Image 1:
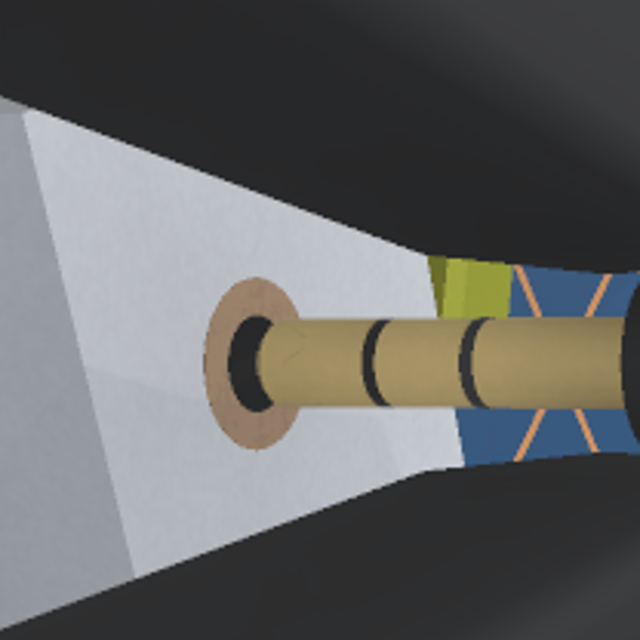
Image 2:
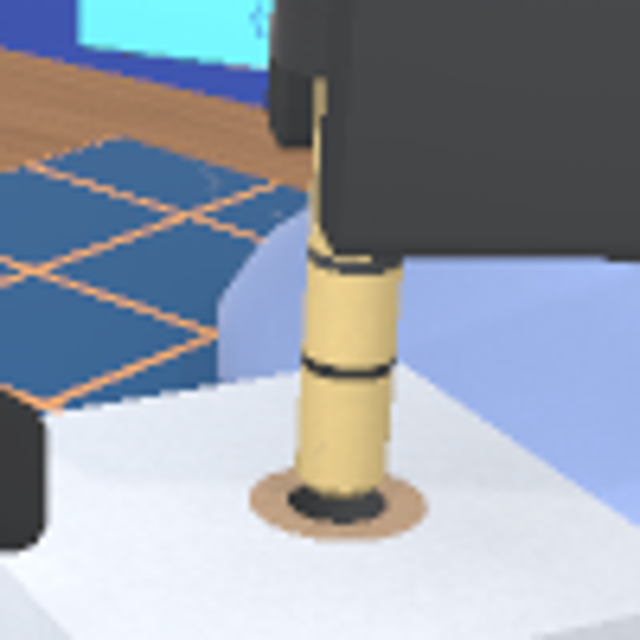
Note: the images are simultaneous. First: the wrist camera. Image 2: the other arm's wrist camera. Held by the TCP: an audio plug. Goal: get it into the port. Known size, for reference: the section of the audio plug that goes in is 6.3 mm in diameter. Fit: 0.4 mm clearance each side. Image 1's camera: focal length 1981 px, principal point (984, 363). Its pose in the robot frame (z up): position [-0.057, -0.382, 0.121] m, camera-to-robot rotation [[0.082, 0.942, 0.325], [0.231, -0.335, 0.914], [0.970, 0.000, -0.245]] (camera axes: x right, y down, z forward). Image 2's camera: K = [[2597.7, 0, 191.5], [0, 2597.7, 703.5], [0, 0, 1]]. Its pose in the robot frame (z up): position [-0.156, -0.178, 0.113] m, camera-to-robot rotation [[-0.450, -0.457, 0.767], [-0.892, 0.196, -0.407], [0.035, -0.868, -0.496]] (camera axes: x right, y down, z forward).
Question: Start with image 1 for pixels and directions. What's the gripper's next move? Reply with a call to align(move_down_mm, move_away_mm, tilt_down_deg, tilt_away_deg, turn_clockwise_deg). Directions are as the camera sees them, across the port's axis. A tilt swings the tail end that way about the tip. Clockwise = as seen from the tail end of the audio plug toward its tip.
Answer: align(0.1, 0.0, 0, 0, 0)
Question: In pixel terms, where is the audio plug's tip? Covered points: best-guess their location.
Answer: (274, 363)
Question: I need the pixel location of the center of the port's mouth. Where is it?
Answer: (257, 363)
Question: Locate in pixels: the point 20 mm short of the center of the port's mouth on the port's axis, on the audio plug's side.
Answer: (508, 363)
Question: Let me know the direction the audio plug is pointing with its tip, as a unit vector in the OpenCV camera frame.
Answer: [-0.97, 0.00, 0.25]
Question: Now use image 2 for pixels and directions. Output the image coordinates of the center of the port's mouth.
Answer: (337, 502)
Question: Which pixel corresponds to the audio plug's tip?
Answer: (339, 484)
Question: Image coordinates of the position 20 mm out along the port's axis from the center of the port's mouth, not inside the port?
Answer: (357, 228)
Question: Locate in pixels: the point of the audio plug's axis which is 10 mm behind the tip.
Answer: (349, 350)
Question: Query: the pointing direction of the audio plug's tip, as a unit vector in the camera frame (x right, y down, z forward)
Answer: [-0.04, 0.87, 0.50]
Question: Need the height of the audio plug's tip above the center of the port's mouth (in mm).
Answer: 1
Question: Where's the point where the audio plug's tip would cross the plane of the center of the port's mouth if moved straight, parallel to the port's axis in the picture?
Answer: (338, 502)
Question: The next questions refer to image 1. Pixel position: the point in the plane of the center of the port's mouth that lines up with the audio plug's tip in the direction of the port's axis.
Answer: (257, 363)
